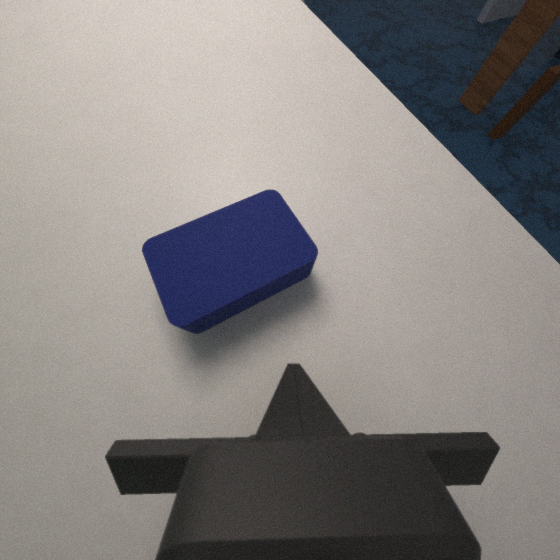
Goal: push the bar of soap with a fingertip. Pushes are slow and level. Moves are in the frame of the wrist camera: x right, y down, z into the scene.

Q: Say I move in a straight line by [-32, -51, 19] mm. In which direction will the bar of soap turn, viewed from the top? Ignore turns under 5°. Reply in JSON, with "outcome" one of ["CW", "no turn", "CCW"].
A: {"outcome": "no turn"}
